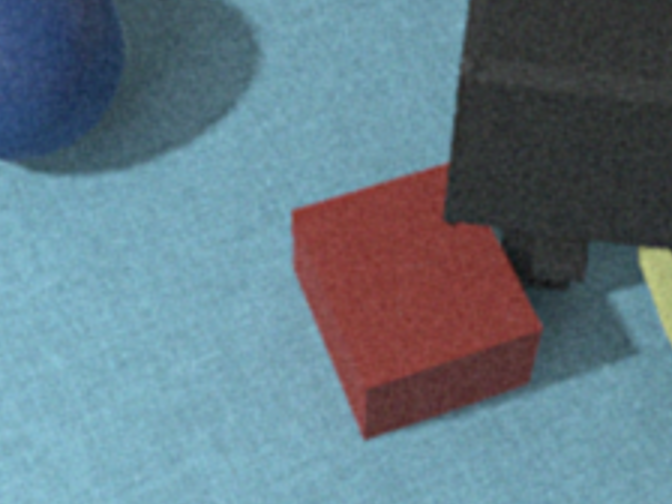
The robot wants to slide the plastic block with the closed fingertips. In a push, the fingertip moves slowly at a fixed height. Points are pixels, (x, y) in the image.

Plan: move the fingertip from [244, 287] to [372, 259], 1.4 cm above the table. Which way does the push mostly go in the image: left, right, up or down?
right

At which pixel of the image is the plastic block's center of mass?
[410, 297]

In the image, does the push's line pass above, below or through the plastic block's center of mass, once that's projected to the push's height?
Above it

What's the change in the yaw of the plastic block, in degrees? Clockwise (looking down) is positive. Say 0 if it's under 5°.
33
